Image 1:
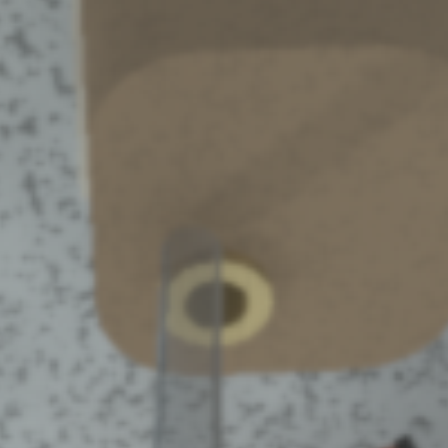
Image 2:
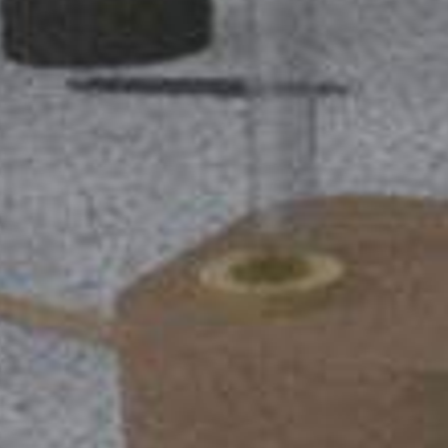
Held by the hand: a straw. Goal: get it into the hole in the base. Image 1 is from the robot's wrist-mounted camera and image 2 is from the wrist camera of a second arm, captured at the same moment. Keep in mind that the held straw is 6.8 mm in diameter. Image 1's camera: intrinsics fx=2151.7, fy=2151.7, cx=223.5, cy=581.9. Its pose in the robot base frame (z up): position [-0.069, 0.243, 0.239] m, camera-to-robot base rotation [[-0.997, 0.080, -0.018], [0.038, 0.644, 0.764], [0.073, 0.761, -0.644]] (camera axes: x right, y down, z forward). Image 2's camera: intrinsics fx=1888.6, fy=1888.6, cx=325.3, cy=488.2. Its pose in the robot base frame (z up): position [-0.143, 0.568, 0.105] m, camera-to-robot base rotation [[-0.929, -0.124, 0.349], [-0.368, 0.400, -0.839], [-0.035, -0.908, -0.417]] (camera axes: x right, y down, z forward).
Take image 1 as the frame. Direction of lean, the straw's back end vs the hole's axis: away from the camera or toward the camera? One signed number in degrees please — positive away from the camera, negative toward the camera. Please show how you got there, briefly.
Leading end at (191, 252)
30 mm back along its center line: (188, 391)
If it were straight, that would be at (209, 440)
The difference has a component of 45.4 px toward the camera
At about 6.75 px/mm, that's 45.4 / 6.75 = 6.7 mm
Its back end leans asin(6.7 / 30) = 13° that way, so its leading end points away from the camera
Answer: -13

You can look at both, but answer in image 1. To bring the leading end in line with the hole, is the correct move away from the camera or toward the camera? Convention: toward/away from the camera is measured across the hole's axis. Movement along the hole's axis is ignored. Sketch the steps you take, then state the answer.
Image 1: leading end at (191, 252), hole at (216, 305)
Image 2: leading end at (283, 230), hole at (270, 270)
Let g be the gap along the axis, d the offset away from image 1's camera, and s the offset to the right in image 1
s ≈ -2.2 mm
In image 1 it looks -6.3 mm out along the axis: 0.68 g + 0.74 d = -6.3
In image 2 it looks 3.8 mm out along the axis: 0.95 g - 0.29 d - 0.12 s = 3.8
Solving: g = 0.9 mm, d = -9.3 mm
Answer: away

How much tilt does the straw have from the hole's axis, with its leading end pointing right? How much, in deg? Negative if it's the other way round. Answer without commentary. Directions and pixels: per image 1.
3
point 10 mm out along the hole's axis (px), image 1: (222, 364)
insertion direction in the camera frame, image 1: [-0.07, -0.76, 0.64]
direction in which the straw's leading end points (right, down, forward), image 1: [0.00, -0.60, 0.80]
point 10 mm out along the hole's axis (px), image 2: (264, 164)
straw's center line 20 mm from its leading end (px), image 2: (280, 17)
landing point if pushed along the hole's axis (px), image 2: (283, 239)
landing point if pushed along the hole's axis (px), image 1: (191, 246)

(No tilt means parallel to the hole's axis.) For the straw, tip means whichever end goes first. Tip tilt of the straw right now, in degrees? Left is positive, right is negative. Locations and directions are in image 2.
+2°
